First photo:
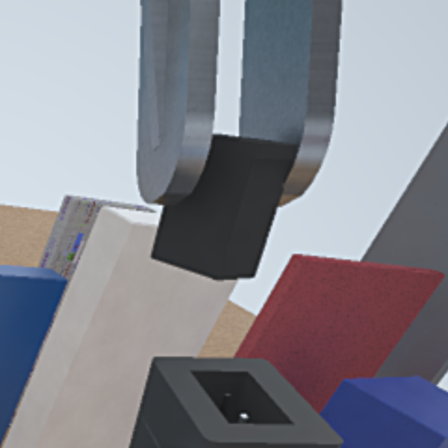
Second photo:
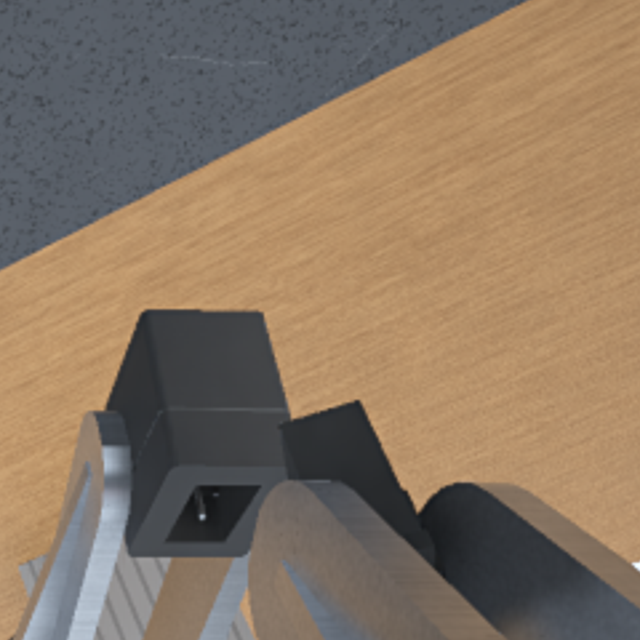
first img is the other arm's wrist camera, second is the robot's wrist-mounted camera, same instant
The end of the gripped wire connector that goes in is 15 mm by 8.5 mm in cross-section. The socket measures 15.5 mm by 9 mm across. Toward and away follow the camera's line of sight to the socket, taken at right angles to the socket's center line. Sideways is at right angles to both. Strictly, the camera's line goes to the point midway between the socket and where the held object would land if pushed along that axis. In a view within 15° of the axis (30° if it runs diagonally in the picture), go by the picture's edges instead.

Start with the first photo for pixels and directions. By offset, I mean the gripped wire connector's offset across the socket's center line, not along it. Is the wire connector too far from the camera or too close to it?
Too far from the camera, by 26.4 mm.
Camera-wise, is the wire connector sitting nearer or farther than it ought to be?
farther
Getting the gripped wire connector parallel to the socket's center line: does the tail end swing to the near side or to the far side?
near side
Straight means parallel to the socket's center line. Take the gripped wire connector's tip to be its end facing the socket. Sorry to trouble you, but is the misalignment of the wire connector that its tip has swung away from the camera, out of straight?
No
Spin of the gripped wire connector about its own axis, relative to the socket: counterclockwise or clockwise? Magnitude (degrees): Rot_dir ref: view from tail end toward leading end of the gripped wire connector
counterclockwise, 25 degrees
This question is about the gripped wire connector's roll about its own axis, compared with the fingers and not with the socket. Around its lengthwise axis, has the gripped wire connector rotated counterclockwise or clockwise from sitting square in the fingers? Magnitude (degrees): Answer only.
counterclockwise, 25 degrees
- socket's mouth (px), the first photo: (239, 396)
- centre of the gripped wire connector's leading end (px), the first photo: (200, 268)
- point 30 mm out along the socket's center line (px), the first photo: (316, 176)
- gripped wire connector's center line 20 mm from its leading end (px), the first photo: (237, 138)
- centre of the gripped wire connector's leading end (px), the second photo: (322, 450)
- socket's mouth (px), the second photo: (210, 515)
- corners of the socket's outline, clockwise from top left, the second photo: (196, 485), (261, 485), (224, 542), (164, 542)
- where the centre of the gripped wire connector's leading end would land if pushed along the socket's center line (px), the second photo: (305, 390)
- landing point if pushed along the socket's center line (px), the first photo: (186, 316)
